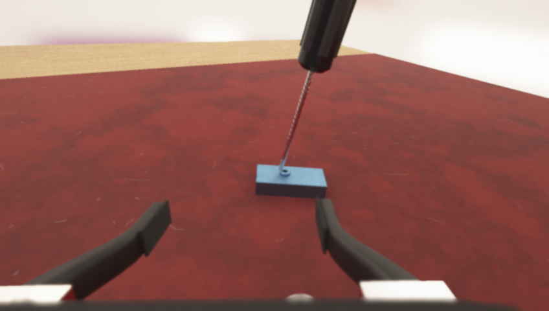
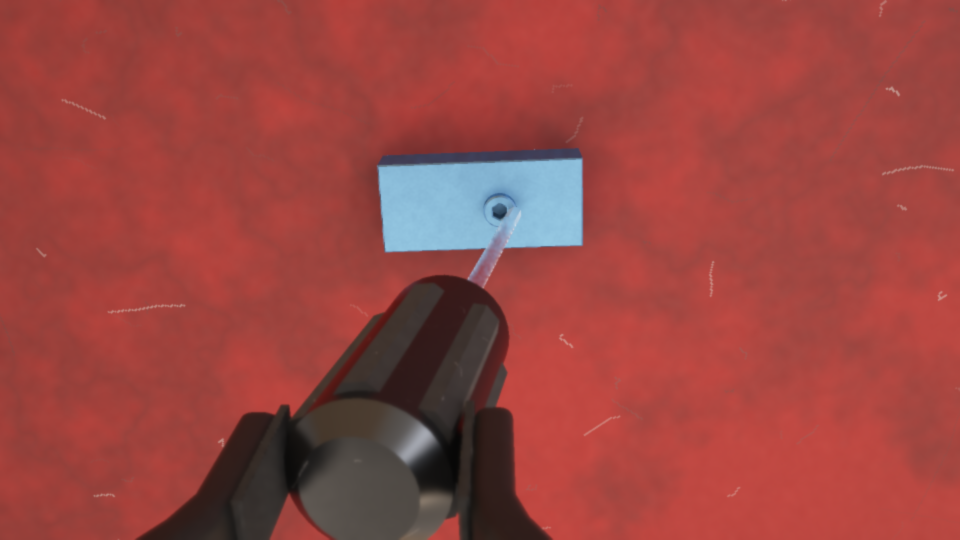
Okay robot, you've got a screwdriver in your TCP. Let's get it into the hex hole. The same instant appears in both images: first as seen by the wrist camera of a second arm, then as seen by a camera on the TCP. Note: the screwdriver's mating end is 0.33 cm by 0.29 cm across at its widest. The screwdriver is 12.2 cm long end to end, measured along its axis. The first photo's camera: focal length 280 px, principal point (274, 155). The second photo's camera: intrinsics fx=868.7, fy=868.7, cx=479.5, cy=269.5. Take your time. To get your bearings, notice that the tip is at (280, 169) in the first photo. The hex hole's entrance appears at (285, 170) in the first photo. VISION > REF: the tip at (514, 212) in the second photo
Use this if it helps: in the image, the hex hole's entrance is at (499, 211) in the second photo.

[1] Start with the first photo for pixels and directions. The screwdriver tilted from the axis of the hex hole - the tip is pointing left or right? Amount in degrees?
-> Left, 9 degrees
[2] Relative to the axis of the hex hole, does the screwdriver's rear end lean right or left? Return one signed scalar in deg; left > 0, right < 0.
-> -9
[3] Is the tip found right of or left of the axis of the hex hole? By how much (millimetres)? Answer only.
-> Left, 3.6 mm
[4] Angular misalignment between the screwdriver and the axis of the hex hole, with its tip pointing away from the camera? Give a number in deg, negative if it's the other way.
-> 1
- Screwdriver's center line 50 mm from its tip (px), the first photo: (300, 106)
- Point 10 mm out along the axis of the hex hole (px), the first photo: (286, 159)
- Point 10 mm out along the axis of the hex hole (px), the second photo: (500, 223)
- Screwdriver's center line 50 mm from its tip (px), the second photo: (477, 279)
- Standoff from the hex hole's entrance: 0.4 mm
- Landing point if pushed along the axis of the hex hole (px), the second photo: (514, 212)
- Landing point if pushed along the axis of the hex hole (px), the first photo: (280, 170)
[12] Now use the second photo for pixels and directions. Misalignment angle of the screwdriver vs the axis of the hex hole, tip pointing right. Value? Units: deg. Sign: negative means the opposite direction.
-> 9
